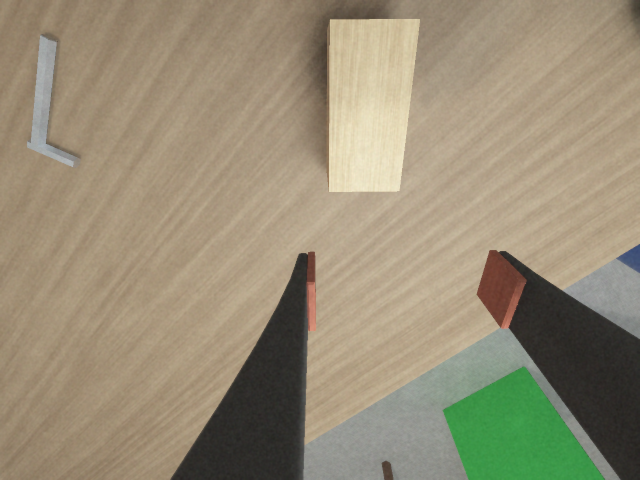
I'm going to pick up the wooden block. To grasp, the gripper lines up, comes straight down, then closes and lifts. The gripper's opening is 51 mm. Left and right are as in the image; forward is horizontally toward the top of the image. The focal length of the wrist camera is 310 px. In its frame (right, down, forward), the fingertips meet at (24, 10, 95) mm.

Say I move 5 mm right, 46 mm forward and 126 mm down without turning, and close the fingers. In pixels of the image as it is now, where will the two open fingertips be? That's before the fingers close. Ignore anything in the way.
(323, 86) and (410, 86)

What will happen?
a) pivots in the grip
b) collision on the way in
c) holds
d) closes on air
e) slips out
c

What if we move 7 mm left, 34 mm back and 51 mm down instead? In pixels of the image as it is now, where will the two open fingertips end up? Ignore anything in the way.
(302, 271) and (403, 270)

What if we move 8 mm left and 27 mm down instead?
(294, 234) and (428, 232)

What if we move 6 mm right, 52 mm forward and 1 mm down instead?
(339, 82) and (561, 81)

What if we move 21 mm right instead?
(384, 273) and (550, 272)
